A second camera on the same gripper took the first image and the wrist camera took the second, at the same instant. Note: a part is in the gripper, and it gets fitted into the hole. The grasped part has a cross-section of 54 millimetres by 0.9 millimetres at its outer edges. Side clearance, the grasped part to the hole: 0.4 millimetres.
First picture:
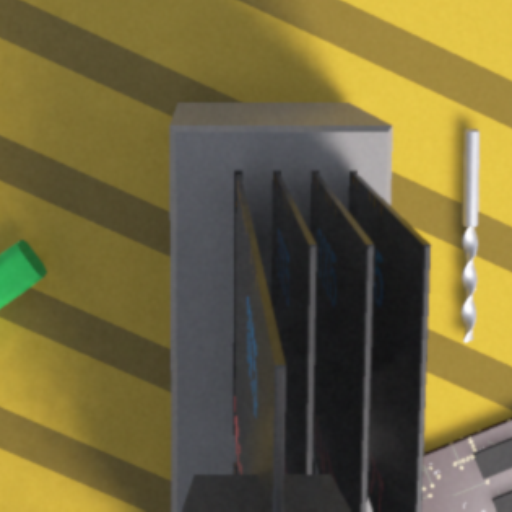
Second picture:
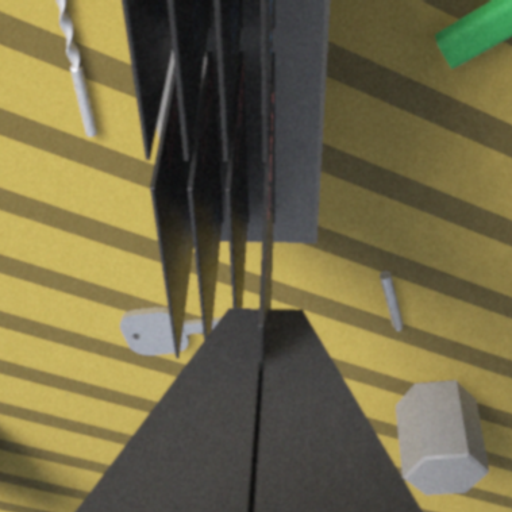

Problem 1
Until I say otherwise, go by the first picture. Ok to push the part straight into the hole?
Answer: Yes. It's lined up and straight, so push it straight in.
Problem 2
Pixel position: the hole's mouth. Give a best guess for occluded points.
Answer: (237, 305)
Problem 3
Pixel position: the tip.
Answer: (237, 308)
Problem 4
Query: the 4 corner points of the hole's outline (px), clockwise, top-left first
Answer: (234, 173), (242, 173), (241, 431), (233, 431)
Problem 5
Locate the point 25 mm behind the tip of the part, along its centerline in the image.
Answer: (243, 362)
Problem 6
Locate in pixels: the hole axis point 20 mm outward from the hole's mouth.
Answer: (242, 345)
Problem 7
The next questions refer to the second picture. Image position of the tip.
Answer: (272, 149)
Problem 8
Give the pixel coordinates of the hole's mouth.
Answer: (271, 146)
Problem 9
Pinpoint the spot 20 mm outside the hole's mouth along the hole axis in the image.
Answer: (270, 194)
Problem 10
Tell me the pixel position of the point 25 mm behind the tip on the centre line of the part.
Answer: (269, 211)
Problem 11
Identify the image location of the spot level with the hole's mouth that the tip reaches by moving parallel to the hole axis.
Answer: (272, 146)
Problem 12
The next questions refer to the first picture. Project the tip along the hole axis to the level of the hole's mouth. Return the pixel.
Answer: (237, 305)
